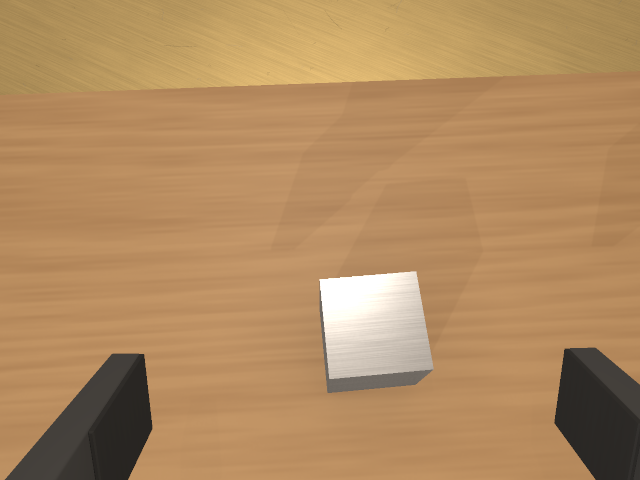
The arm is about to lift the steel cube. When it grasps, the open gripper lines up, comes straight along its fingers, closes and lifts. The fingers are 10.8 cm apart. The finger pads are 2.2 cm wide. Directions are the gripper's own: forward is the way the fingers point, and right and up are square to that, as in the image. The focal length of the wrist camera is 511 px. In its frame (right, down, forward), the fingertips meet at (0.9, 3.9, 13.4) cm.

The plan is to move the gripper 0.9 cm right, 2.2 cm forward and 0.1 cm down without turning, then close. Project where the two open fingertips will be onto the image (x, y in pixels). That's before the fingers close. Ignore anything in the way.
(200, 351) and (553, 347)

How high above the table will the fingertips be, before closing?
3.3 cm

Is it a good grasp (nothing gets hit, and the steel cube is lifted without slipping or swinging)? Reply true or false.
true
